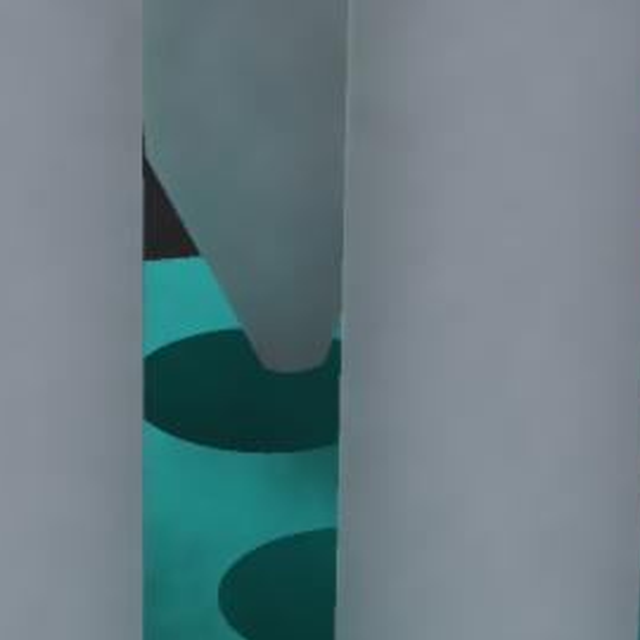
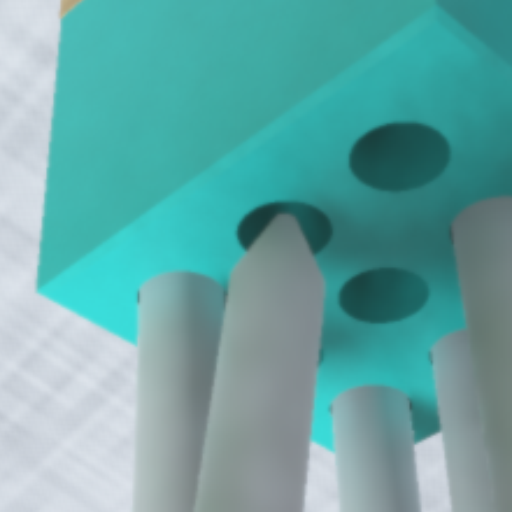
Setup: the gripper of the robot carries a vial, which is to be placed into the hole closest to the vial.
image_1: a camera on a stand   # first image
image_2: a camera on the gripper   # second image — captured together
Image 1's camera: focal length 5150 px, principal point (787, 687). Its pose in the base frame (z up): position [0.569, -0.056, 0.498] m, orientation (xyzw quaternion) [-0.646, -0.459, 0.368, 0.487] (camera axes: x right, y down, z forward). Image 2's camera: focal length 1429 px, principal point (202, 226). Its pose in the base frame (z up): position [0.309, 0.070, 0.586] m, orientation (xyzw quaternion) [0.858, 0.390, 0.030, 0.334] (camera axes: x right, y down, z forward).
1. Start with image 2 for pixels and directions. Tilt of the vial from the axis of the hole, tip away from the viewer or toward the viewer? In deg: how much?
3° away
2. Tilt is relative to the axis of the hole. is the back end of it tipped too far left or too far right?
left
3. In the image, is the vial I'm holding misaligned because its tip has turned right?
Yes
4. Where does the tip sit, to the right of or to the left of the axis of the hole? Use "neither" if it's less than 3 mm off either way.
neither
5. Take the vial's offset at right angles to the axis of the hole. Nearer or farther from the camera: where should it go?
farther
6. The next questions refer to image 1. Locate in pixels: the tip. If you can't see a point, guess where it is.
(293, 360)
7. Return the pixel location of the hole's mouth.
(262, 388)
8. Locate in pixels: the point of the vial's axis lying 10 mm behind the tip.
(274, 127)
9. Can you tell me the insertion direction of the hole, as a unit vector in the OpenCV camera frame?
[-0.06, 0.86, 0.51]
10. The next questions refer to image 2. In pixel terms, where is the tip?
(285, 221)
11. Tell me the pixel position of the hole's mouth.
(284, 232)
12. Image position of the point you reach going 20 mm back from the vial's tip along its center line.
(267, 362)
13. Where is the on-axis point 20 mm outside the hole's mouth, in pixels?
(292, 377)
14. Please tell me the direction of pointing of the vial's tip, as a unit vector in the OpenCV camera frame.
[0.13, -0.73, 0.67]
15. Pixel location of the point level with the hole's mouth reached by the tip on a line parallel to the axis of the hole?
(285, 219)
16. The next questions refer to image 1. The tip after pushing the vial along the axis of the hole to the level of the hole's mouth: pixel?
(293, 367)
